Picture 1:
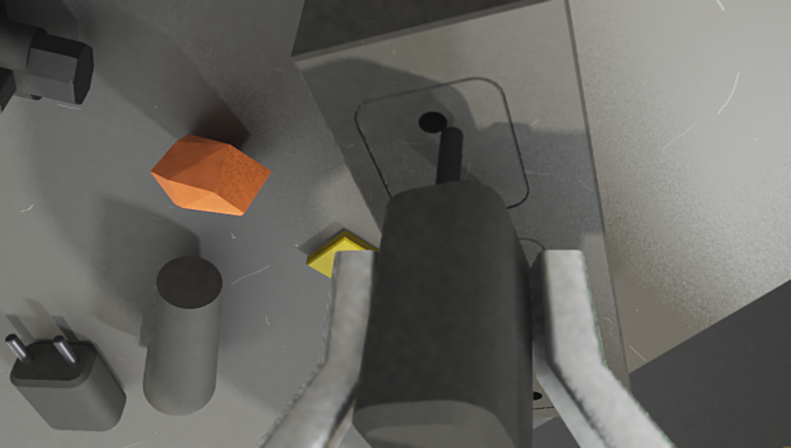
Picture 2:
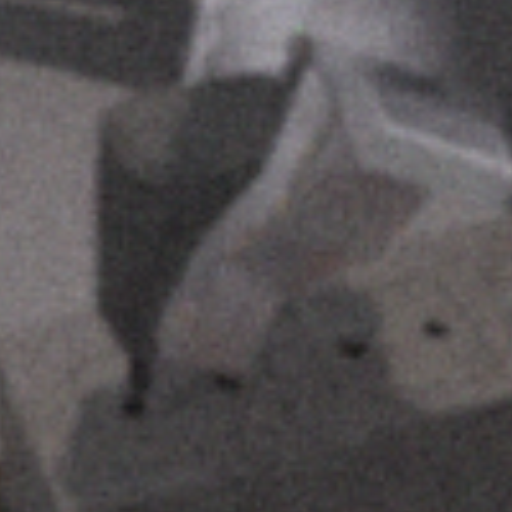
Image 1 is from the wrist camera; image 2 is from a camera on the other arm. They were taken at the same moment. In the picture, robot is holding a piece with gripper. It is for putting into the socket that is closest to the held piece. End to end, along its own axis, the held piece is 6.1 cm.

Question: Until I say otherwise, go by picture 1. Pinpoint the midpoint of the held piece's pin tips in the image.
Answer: (466, 167)
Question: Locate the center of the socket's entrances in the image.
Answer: (445, 157)
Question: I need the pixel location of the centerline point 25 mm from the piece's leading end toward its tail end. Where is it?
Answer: (459, 268)
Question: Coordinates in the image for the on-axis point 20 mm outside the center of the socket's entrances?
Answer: (444, 234)
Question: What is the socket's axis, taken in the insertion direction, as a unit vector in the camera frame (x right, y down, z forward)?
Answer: [0.05, -0.76, 0.65]
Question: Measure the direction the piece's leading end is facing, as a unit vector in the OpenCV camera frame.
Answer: [0.11, -0.77, 0.63]
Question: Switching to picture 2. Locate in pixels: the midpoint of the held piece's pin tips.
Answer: (185, 372)
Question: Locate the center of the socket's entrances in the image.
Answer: (180, 394)
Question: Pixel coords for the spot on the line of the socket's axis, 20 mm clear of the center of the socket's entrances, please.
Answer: (185, 318)
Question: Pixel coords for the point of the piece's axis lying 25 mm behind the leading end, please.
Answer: (195, 280)
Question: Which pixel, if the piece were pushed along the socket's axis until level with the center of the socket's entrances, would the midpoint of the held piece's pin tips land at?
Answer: (184, 377)
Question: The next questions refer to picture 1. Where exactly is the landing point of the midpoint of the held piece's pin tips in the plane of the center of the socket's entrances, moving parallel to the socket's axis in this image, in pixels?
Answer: (466, 162)
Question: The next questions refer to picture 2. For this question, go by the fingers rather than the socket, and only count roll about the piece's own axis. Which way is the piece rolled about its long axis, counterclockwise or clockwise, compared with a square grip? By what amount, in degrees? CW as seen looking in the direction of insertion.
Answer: counterclockwise, 21 degrees
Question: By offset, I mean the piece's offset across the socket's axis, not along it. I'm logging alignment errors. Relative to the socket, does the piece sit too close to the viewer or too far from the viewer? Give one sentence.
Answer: It sits too far from the viewer.
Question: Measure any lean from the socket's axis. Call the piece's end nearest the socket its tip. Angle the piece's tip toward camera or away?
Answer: toward
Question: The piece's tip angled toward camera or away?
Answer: away
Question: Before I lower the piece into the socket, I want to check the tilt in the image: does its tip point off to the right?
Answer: No
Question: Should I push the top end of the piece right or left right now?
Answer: Left
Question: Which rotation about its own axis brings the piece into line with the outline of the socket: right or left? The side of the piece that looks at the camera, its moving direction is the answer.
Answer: left
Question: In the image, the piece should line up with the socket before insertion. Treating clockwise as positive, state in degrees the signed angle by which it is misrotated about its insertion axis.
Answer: -3°
